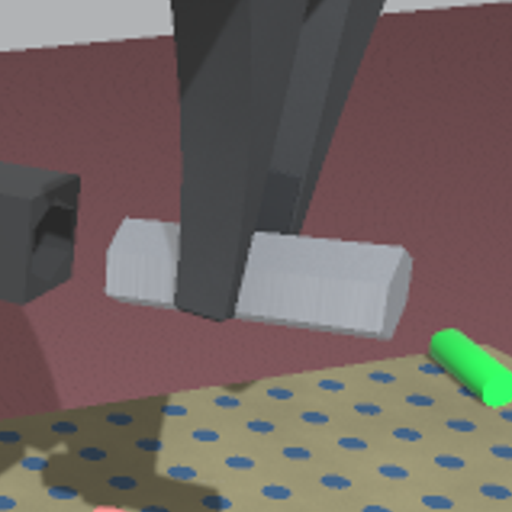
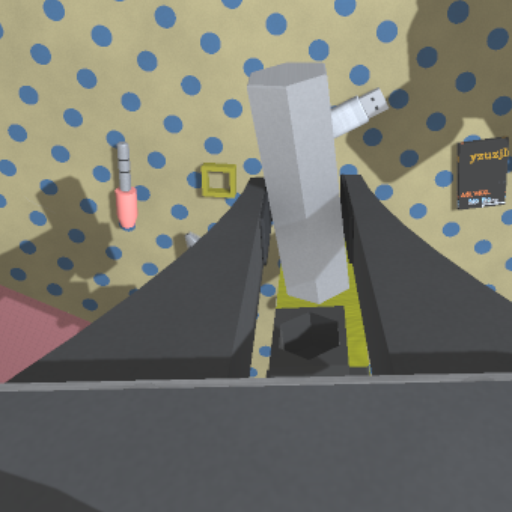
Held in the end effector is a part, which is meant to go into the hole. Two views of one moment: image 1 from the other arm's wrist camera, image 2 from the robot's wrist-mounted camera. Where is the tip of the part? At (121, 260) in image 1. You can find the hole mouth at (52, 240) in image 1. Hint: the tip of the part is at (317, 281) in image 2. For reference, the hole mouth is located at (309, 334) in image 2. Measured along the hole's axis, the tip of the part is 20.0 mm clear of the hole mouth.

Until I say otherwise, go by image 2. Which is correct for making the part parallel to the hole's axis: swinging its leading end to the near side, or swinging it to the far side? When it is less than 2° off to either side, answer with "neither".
Near side

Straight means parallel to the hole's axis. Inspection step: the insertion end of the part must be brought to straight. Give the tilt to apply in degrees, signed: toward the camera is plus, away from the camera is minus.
3°

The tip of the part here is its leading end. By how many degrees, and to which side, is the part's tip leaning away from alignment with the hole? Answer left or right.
3 degrees, right

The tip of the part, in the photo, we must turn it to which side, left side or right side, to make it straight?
left
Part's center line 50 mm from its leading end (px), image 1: (351, 289)
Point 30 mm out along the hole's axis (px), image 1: (170, 265)
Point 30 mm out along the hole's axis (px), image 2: (301, 251)
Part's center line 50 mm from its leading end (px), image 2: (292, 112)
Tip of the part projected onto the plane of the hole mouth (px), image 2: (321, 334)
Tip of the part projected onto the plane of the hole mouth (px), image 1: (44, 244)

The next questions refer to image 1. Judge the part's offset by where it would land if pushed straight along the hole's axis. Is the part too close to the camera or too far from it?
Too close

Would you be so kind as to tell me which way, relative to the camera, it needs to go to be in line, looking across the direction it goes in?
Away from the camera

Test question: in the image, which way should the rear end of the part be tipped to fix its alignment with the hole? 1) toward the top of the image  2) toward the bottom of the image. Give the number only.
2

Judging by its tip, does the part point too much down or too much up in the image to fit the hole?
down
